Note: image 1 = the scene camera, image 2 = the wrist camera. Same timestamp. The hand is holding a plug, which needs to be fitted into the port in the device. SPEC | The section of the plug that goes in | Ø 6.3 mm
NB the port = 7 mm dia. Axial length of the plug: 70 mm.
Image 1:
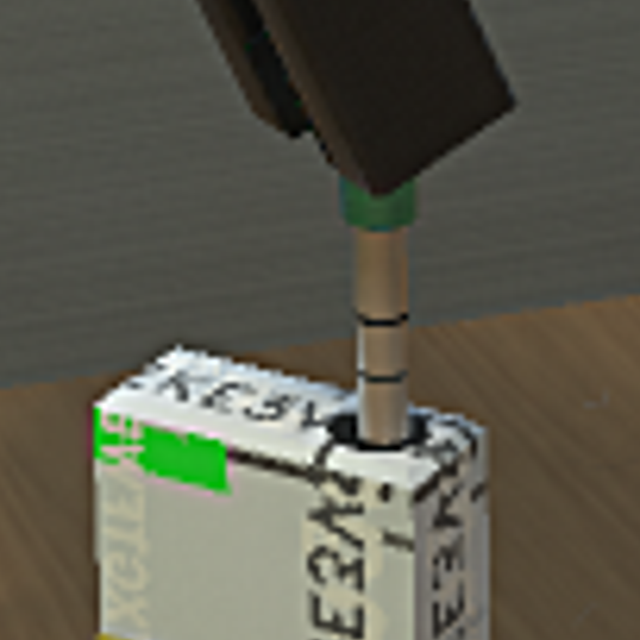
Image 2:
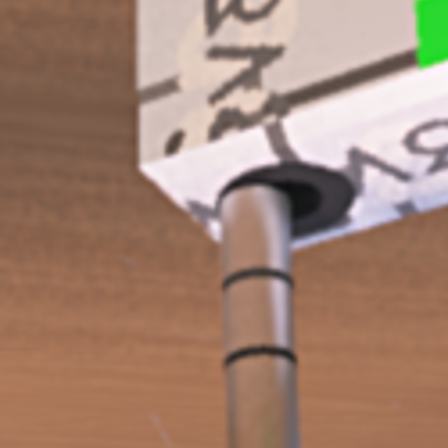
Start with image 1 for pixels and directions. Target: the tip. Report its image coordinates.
[384, 440]
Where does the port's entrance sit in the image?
[378, 430]
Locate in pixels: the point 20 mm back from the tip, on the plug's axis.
[381, 290]
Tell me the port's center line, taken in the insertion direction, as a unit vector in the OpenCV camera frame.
[0.05, 0.97, 0.22]
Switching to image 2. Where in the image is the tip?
[254, 197]
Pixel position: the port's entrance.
[285, 200]
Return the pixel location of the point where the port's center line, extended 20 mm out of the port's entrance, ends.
[295, 400]
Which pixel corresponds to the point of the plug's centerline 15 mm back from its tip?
[259, 345]
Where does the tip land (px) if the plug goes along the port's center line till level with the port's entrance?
[254, 195]
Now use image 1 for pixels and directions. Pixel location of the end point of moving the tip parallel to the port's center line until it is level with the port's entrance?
[384, 441]
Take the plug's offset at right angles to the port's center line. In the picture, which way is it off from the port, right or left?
right
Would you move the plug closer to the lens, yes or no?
No
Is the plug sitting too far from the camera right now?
No
